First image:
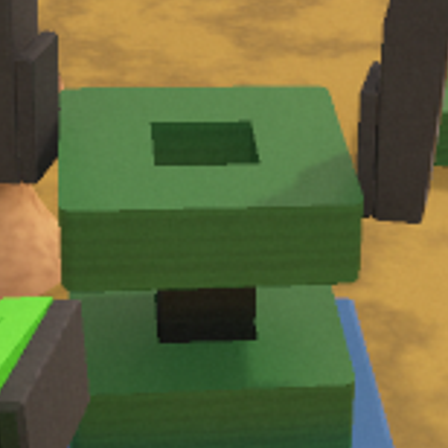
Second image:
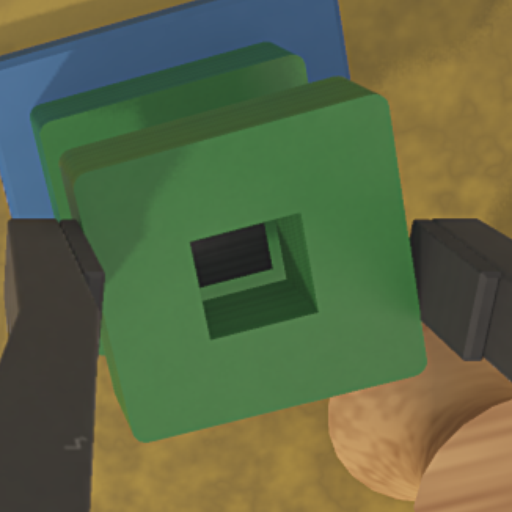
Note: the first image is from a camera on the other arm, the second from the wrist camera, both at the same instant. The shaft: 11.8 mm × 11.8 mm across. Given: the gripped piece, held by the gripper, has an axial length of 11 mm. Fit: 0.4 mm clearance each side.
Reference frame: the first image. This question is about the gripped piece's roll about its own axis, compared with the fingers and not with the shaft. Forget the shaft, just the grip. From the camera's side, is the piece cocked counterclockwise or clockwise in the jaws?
counterclockwise
